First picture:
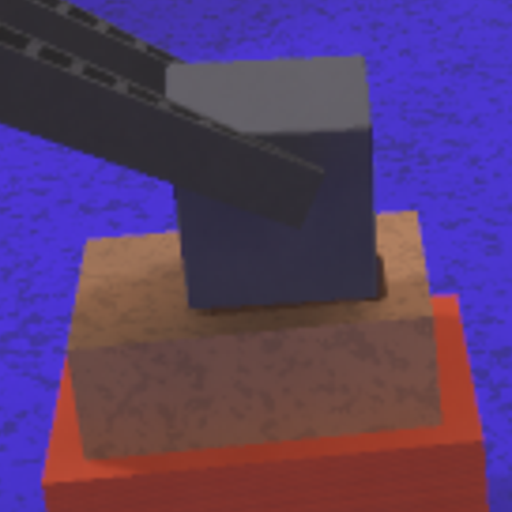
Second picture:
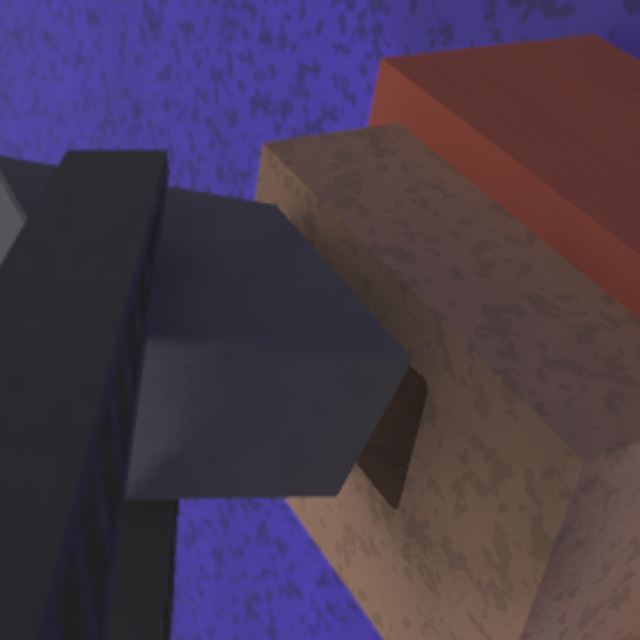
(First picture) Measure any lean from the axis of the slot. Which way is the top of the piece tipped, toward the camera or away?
toward

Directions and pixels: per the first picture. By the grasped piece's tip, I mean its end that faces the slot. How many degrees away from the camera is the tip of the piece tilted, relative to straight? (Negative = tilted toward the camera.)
19°

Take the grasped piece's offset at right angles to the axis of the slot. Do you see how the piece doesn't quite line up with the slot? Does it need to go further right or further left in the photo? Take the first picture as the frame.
It needs to go further right.

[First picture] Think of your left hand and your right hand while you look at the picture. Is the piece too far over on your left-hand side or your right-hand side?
It's too far over on the left-hand side.

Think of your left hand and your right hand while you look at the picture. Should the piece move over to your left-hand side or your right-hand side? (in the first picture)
It should move over to the right-hand side.

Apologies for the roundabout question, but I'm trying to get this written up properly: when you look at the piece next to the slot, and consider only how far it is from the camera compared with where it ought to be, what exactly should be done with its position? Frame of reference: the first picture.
Move it farther from the camera

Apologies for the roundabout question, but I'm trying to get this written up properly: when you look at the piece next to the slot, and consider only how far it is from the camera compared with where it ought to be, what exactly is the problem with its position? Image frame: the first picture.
It's too close to the camera
